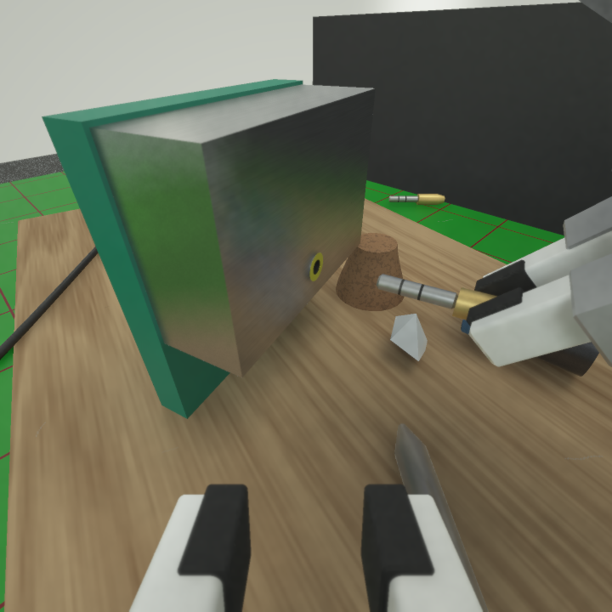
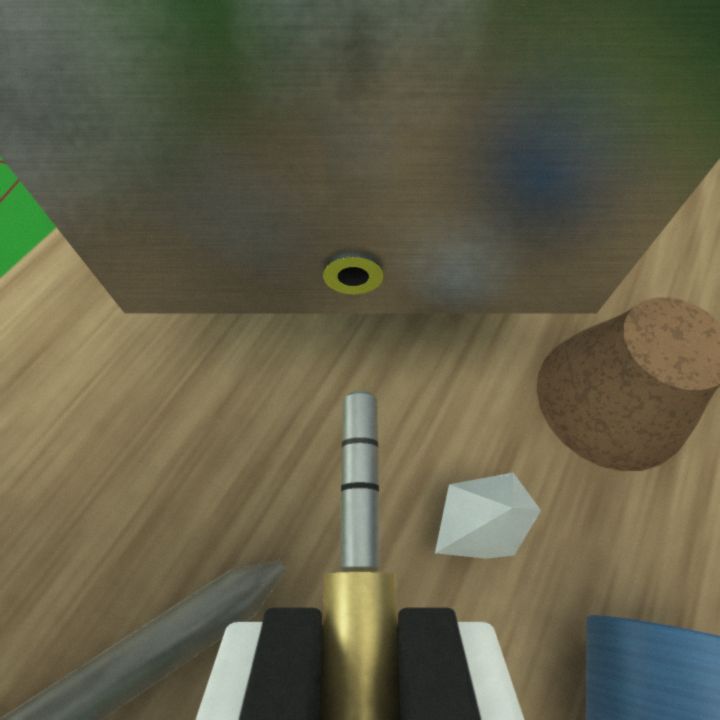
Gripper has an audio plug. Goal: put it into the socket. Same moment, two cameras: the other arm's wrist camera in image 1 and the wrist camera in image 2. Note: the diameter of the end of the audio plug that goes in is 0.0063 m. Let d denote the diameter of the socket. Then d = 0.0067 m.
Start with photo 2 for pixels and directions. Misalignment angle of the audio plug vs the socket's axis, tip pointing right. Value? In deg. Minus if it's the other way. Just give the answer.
0
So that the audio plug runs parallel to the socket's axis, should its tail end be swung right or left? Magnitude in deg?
0°
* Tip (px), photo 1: [378, 280]
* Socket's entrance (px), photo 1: [316, 267]
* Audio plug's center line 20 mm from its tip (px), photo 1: [429, 294]
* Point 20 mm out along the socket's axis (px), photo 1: [360, 278]
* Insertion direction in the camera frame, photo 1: [-0.88, -0.28, 0.38]
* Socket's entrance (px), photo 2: [353, 276]
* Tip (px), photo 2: [359, 395]
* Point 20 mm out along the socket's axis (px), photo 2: [352, 361]
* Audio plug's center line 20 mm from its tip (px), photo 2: [359, 508]
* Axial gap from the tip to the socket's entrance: 27.2 mm
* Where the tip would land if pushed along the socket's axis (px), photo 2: [359, 275]
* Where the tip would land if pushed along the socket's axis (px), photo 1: [318, 264]
